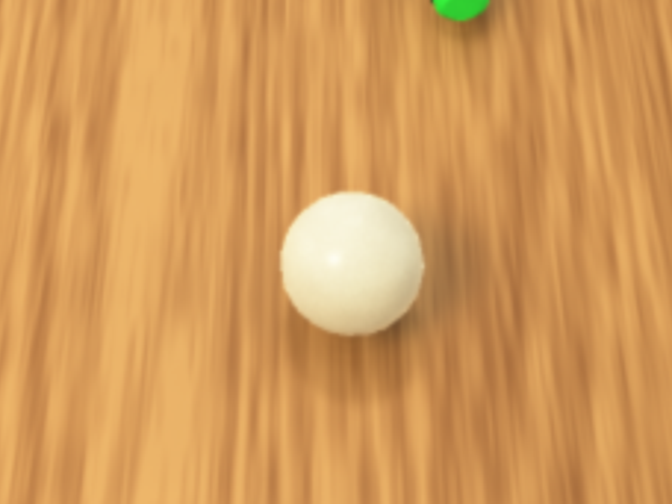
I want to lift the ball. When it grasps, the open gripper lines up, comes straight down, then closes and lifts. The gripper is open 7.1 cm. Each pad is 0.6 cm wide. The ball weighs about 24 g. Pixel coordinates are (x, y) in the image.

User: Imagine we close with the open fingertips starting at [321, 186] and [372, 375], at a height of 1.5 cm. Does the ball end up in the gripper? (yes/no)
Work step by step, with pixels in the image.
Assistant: Way in: clear.
The fingers overlap it by 2.7 cm from their tips.
Width at the pads: 4.2 cm
Once gripped, the pads press on it head-on.
Weight: about 24 g
Center of mass: [351, 263], 0.2 cm horizontally from the middle of where it's gripped
The pads can hold that.
Answer: yes
